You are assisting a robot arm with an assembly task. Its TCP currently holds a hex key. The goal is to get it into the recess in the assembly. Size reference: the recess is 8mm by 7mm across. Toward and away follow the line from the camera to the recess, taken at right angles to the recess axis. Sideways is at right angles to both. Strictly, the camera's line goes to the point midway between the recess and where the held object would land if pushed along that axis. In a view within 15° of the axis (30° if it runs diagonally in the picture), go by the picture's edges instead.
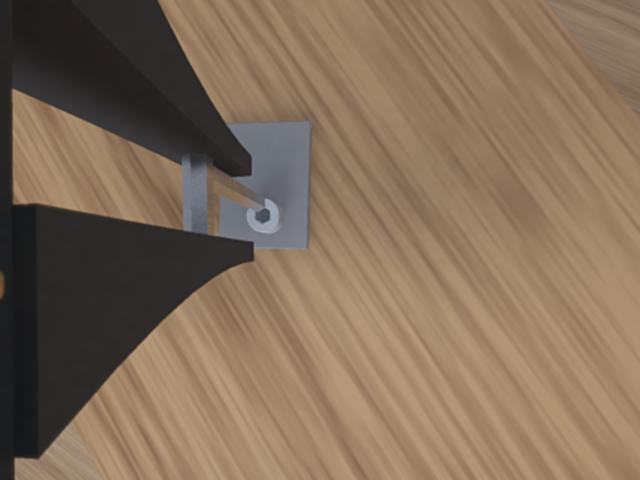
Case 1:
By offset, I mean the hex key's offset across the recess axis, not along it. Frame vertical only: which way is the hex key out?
Toward the top

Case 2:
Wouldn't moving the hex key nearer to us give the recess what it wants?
No
